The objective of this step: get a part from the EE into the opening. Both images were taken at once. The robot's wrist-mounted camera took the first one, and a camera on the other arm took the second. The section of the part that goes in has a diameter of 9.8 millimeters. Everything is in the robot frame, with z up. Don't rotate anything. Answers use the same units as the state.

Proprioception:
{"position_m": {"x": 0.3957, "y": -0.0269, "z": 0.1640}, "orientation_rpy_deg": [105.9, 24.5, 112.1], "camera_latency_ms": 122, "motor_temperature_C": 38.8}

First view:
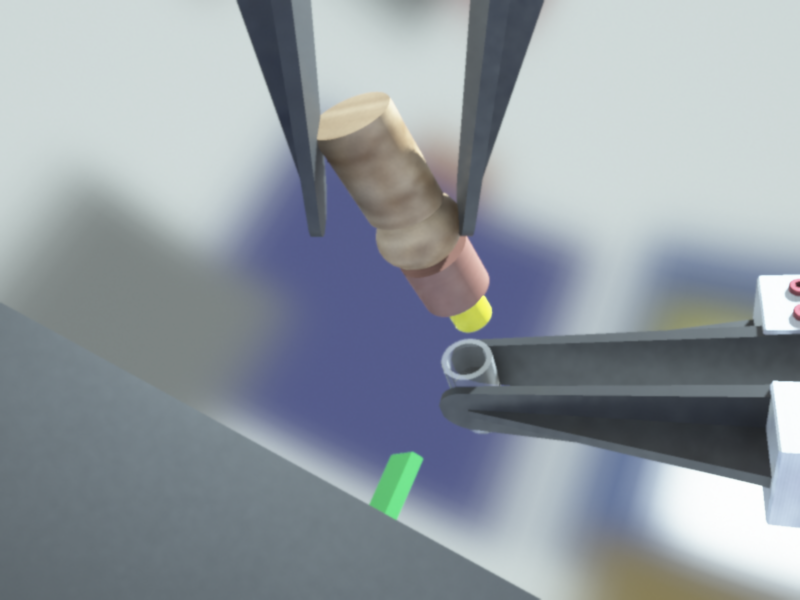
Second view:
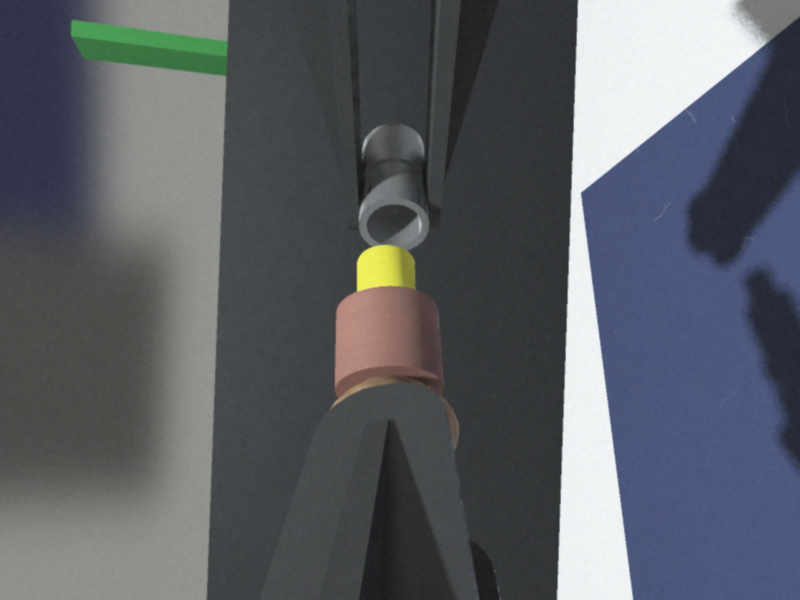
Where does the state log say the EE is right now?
{"x": 0.3957, "y": -0.0269, "z": 0.1640}
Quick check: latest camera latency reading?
122 ms
